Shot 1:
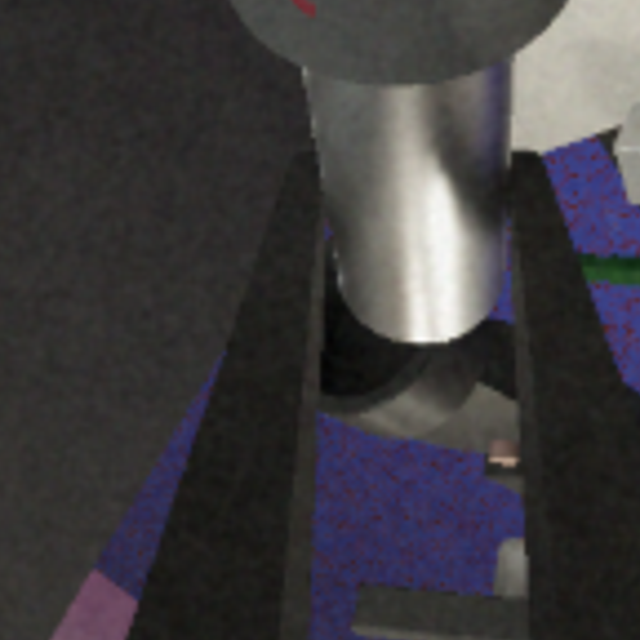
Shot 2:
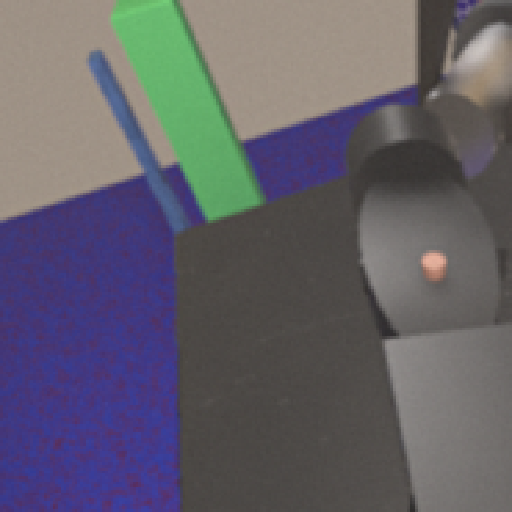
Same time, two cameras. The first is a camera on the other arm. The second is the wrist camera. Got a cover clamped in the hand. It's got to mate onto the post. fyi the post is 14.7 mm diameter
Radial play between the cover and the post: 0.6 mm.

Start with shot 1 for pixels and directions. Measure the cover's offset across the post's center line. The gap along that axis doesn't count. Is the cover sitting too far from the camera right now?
Yes
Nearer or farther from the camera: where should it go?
nearer
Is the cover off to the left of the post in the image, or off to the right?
It's off to the left.
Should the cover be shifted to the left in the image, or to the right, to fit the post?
It should be shifted to the right.
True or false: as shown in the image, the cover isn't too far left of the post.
False
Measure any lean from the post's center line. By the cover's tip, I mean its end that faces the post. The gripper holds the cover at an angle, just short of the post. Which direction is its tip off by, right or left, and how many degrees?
Left, 28 degrees
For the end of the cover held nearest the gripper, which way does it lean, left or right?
right
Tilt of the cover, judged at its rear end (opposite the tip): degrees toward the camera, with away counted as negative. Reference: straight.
-5°
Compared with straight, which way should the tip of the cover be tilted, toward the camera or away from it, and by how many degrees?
Away from the camera, 5°
